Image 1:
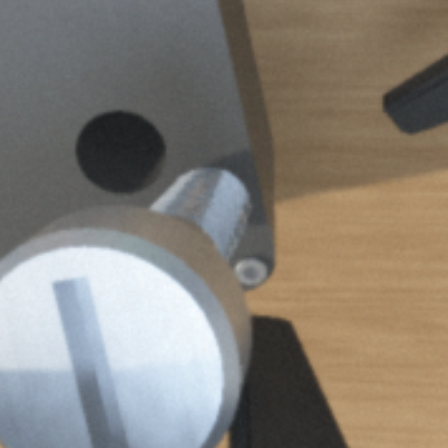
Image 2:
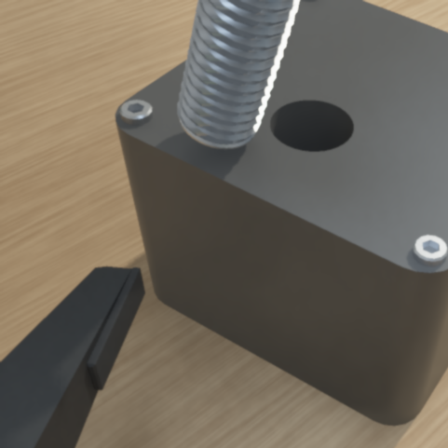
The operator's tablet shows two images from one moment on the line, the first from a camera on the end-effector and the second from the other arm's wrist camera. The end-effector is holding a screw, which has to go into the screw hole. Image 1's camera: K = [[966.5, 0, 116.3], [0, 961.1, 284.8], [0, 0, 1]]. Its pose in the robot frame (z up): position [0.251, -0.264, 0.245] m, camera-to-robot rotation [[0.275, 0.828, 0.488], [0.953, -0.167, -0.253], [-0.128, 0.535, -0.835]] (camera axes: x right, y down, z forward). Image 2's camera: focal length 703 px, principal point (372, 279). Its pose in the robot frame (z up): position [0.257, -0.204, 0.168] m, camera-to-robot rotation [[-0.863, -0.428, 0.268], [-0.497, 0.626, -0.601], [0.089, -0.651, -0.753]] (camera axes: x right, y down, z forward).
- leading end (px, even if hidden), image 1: (209, 206)
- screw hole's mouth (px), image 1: (120, 153)
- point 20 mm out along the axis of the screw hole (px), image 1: (106, 201)
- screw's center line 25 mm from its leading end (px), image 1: (189, 235)
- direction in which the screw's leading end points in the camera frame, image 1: [0.23, -0.27, 0.93]
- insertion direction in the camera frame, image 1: [0.13, -0.53, 0.84]
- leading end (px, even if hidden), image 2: (217, 120)
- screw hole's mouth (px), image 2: (312, 124)
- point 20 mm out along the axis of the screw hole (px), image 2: (314, 37)
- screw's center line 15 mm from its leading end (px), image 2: (232, 62)
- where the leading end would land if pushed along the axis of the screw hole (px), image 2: (219, 137)
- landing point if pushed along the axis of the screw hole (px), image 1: (210, 196)
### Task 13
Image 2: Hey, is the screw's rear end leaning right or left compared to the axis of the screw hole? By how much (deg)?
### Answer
15 degrees right
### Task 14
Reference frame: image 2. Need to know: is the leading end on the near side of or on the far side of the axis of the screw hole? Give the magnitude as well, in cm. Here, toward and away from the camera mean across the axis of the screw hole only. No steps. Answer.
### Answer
0.42 cm to the near side
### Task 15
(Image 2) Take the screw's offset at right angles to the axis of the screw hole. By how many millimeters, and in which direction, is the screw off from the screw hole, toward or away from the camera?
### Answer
4.2 mm toward the camera
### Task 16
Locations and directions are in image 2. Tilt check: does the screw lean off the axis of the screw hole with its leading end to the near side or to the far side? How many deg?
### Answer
9 degrees to the far side
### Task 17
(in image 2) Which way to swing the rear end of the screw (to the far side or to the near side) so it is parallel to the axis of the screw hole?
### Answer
far side
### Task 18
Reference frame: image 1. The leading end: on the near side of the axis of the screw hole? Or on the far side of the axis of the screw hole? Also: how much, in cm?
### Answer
0.55 cm to the far side
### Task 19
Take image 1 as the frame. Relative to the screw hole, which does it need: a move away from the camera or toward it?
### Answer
toward
